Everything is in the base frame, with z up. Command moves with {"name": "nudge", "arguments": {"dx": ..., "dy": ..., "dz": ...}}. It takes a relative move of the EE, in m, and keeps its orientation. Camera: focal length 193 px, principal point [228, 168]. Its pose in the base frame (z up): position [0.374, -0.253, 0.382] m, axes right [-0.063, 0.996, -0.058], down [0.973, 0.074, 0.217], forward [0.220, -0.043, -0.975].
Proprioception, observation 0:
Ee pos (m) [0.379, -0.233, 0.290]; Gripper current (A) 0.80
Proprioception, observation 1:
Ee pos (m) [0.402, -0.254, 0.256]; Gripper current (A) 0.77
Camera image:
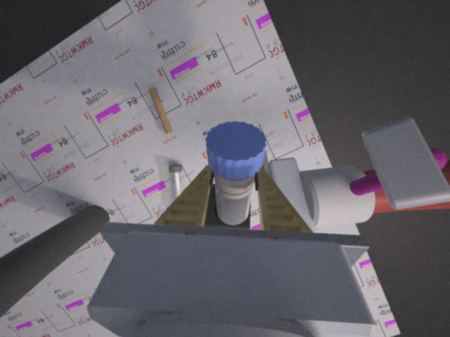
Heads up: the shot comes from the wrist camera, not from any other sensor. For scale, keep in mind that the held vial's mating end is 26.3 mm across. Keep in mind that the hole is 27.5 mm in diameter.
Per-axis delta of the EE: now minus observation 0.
[0.023, -0.021, -0.034]

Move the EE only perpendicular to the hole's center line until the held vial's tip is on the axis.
{"name": "nudge", "arguments": {"dx": -0.003, "dy": -0.003, "dz": -0.002}}

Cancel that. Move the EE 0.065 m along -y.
{"name": "nudge", "arguments": {"dx": 0.000, "dy": -0.065, "dz": 0.000}}
